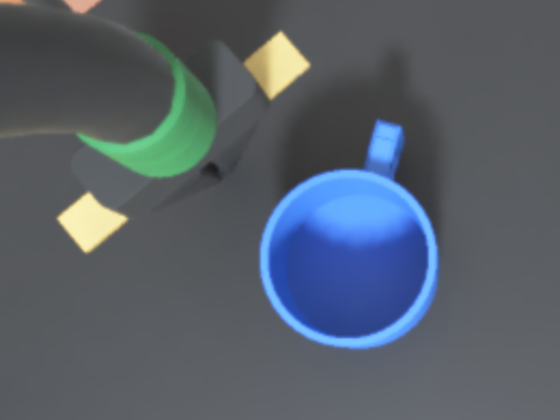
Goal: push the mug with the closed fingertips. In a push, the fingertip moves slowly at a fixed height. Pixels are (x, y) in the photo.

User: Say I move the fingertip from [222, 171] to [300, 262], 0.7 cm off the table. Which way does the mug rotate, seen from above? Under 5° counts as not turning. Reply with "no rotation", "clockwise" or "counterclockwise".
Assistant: counterclockwise
